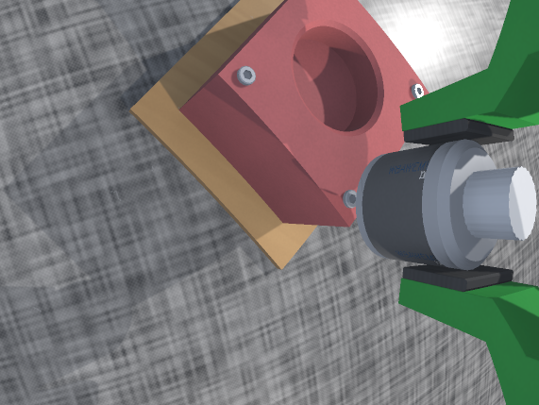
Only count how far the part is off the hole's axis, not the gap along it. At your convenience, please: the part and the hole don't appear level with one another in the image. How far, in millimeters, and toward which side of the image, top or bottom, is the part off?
Toward the bottom, 37.4 mm
